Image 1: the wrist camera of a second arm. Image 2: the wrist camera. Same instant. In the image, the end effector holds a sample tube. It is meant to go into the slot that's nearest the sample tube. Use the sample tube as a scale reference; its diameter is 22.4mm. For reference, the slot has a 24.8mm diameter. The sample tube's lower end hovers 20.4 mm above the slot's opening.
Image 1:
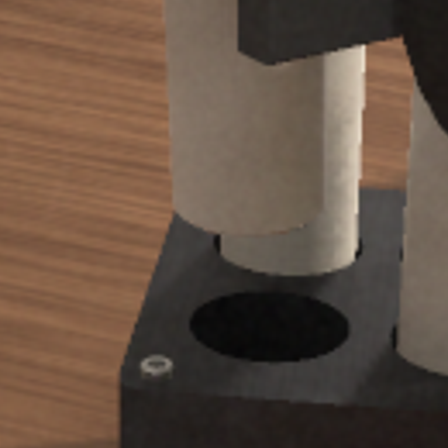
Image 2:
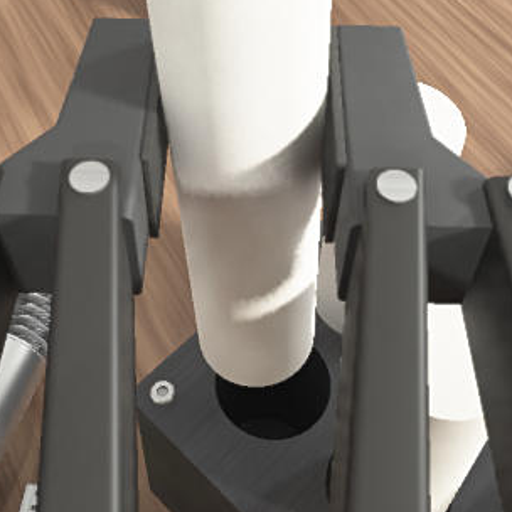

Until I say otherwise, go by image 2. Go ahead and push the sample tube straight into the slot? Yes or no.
No. Tilt the sample tube's rear end 3.0° to the right, pivoting on its bottom. Shift the sample tube 4.1 mm to the right. Then guide it straight in.
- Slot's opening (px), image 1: [269, 325]
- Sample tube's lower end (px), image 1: [249, 207]
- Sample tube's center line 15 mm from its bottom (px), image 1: [247, 111]
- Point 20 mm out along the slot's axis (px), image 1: [273, 204]
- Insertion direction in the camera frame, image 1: [-0.07, 0.84, 0.54]
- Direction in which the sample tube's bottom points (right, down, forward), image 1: [-0.03, 0.82, 0.58]
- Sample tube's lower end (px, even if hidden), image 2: [256, 334]
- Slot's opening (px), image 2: [272, 382]
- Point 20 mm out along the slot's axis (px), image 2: [277, 337]
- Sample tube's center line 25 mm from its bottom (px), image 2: [252, 265]
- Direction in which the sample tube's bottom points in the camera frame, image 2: [0.03, 0.67, 0.74]
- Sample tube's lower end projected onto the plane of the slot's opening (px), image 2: [253, 380]
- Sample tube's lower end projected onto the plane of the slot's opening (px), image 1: [247, 331]
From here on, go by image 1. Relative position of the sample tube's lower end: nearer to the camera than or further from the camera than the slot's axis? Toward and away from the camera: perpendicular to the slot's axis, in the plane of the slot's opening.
Nearer
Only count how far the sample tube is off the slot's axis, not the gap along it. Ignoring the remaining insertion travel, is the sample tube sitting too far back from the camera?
No.
